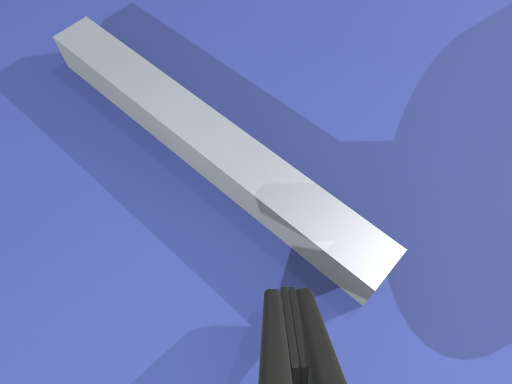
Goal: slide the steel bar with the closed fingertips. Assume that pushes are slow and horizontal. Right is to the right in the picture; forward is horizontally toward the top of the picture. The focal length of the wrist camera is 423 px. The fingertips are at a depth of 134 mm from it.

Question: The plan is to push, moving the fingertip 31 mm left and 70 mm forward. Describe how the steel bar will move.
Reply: It slides, and turns counterclockwise by about 15° (seen from above).

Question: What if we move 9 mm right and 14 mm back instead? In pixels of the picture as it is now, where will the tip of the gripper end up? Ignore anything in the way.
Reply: (319, 346)
